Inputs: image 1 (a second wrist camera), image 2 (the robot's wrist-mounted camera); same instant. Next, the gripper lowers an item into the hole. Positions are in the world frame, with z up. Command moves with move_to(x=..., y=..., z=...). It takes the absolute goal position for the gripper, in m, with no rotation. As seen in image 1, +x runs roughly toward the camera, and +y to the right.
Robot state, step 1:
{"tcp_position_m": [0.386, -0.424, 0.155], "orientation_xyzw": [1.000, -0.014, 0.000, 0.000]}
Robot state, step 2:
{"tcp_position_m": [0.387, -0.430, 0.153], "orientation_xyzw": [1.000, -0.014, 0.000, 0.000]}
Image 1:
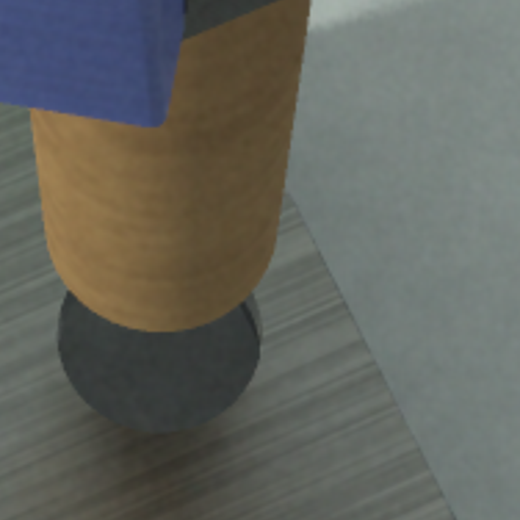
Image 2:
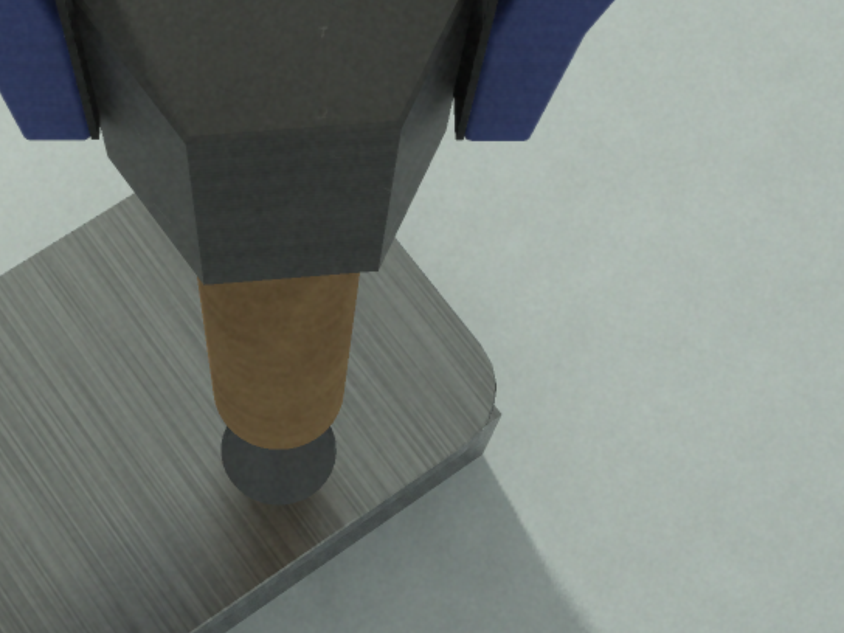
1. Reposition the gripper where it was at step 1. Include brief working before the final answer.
Now at [0.387, -0.430, 0.153]
Move by [-0.001, 0.006, 0.002]
x: 0.387 - 0.001 = 0.386
y: -0.430 + 0.006 = -0.424
z: 0.153 + 0.002 = 0.155
Answer: move_to(x=0.386, y=-0.424, z=0.155)

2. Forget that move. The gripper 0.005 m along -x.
move_to(x=0.382, y=-0.430, z=0.153)
